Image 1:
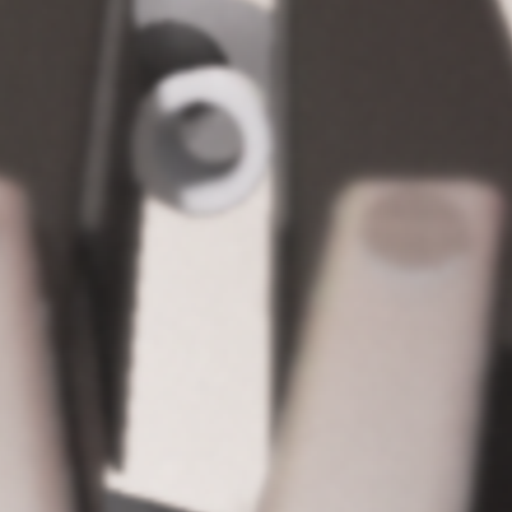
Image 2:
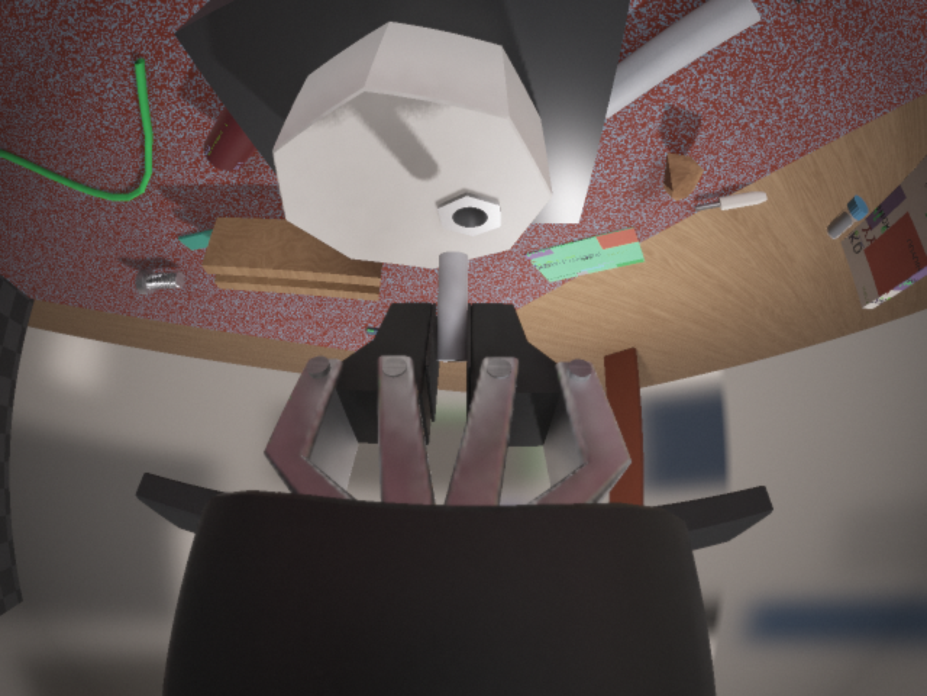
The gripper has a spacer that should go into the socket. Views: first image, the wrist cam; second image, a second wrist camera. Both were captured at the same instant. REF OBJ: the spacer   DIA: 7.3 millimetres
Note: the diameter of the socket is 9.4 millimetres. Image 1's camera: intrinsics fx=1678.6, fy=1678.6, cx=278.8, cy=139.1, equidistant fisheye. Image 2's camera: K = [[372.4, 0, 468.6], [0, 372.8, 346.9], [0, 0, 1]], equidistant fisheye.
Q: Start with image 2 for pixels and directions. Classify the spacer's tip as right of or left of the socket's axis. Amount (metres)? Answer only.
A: left, 0.004 m

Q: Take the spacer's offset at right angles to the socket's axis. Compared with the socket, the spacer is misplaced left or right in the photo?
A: Left
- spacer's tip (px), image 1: (216, 125)
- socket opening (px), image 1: (168, 83)
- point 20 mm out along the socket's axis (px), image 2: (469, 286)
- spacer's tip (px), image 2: (453, 256)
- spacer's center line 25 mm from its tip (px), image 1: (200, 145)
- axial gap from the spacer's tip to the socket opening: 0.012 m
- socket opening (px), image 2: (470, 217)
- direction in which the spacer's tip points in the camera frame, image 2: [0.01, -1.00, 0.08]
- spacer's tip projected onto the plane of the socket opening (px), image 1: (222, 85)
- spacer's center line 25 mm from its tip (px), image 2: (451, 358)
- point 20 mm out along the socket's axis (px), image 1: (147, 154)
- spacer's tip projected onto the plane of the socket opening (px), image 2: (454, 217)

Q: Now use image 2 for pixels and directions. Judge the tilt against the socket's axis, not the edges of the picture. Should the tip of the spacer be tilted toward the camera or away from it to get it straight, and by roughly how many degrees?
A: Away from the camera, 12°

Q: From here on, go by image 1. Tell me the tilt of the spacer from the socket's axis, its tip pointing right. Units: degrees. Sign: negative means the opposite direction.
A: 0
